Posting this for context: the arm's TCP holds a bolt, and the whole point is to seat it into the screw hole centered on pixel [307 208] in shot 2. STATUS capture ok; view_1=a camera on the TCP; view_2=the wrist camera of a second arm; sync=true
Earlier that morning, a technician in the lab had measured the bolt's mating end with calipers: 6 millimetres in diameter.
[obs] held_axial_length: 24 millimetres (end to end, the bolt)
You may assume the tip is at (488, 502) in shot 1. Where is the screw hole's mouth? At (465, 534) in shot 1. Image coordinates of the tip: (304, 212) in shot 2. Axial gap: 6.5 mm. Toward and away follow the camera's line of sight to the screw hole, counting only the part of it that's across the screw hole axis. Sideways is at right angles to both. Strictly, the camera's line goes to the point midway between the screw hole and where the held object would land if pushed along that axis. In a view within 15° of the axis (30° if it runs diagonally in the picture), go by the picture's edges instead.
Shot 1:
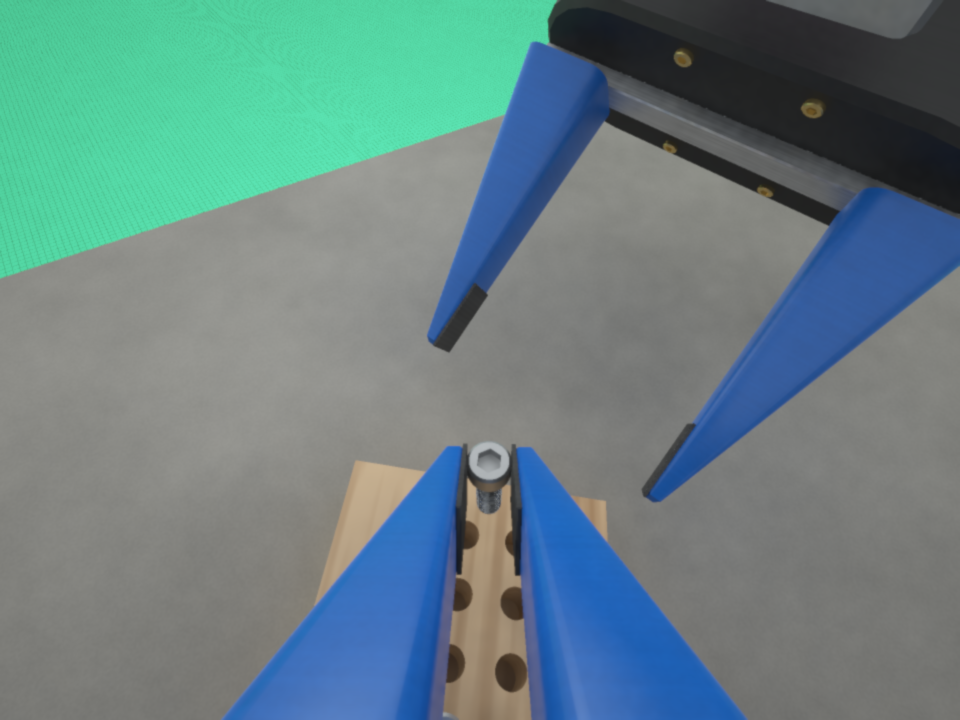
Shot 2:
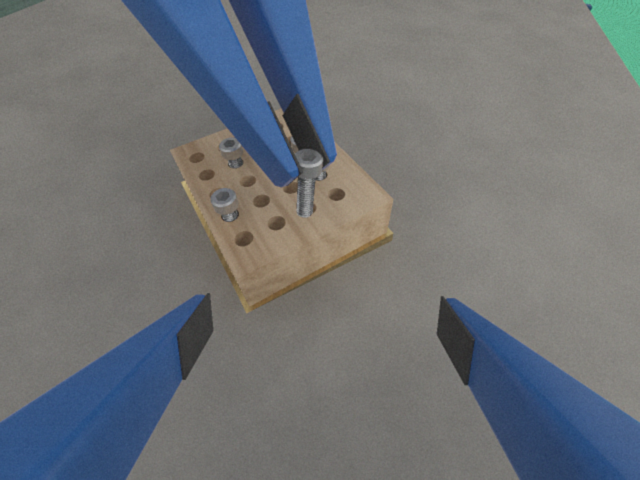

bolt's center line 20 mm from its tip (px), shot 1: (489, 468)
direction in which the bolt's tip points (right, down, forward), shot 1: [0.01, 0.60, 0.80]
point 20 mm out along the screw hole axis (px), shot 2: (303, 169)
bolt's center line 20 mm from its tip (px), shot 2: (307, 166)
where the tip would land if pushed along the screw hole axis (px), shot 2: (305, 223)
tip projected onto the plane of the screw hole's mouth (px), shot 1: (484, 512)

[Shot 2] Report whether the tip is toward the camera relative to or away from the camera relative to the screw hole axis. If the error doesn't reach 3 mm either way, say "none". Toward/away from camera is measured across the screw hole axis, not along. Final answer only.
toward

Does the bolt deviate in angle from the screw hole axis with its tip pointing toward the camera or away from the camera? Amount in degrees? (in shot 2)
toward, 4°

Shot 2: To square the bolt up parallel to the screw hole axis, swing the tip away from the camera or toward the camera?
away

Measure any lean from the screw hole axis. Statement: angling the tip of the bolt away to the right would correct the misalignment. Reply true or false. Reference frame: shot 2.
true

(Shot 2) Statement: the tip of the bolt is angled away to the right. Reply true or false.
false

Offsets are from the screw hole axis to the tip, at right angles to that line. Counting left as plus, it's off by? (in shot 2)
1 mm

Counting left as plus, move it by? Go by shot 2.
-1 mm

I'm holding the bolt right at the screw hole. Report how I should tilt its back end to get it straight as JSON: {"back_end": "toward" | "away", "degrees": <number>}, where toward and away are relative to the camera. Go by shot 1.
{"back_end": "away", "degrees": 3}

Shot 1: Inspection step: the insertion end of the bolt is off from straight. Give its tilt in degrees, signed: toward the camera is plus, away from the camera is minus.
-3°
